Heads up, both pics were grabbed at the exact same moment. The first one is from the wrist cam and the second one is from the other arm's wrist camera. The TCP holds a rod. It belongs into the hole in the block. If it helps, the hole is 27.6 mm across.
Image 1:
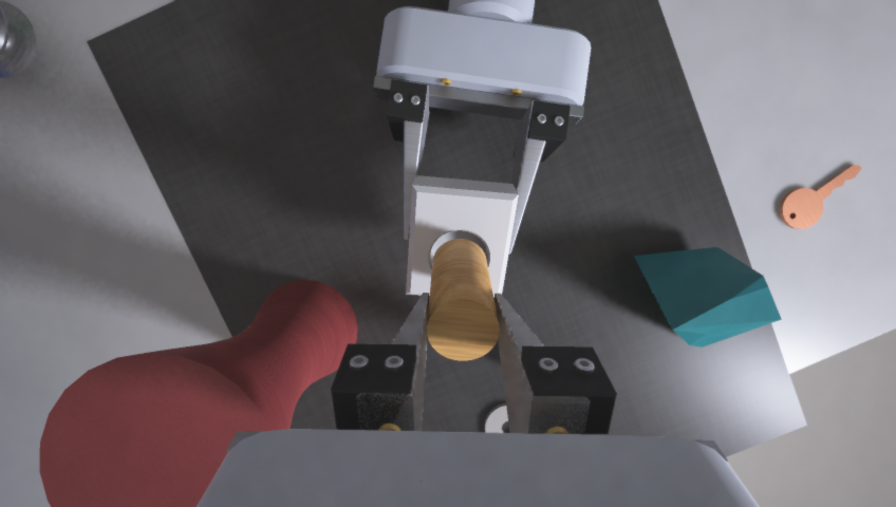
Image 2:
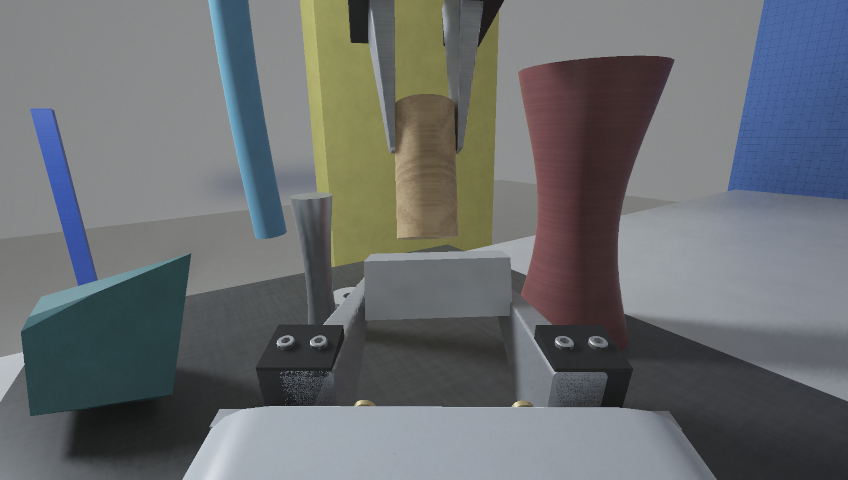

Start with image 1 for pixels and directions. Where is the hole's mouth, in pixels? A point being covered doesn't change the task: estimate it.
(459, 258)

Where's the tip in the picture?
(459, 263)

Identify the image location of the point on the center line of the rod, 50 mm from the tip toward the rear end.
(462, 323)

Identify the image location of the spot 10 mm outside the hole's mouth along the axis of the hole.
(459, 267)

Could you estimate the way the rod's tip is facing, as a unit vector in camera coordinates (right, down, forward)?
[0.03, -0.40, 0.91]

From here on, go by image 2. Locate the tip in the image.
(427, 237)

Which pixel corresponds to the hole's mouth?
(428, 252)

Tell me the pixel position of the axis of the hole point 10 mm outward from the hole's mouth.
(427, 228)

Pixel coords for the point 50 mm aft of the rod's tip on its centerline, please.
(424, 117)

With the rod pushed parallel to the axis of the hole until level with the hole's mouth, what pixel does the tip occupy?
(428, 252)

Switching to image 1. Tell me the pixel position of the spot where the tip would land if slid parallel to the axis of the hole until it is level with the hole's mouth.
(459, 258)
